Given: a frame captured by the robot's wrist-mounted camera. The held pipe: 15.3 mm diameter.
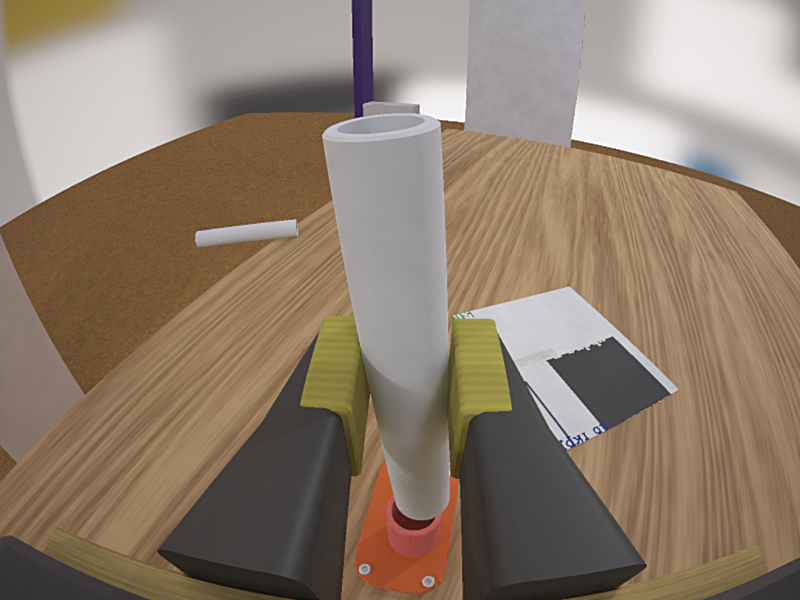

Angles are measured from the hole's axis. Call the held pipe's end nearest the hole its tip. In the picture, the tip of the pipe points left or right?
right
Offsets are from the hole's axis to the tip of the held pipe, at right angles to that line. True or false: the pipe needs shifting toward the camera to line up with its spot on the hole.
False
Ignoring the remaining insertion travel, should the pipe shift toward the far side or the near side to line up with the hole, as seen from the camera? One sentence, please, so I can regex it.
It should shift toward the far side.
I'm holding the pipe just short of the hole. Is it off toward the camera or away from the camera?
It's off toward the camera.
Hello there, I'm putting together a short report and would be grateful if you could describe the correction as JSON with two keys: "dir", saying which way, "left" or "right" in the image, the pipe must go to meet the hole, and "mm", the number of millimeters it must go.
{"dir": "left", "mm": 2.3}
